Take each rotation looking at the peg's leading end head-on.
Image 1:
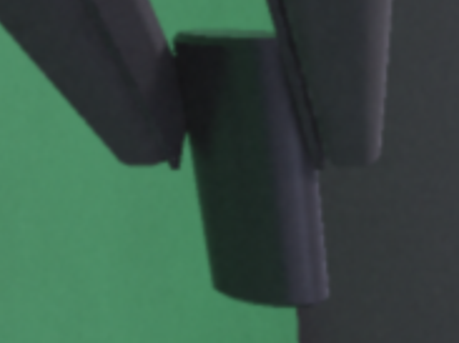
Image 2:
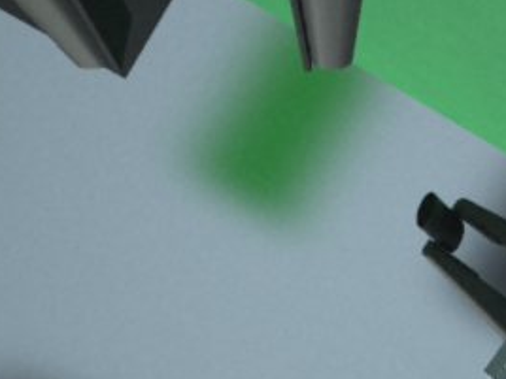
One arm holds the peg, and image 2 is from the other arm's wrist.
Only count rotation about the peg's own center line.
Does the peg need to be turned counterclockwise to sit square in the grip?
No

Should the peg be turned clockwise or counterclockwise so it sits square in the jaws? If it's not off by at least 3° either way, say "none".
Clockwise

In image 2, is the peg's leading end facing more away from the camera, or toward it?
Toward
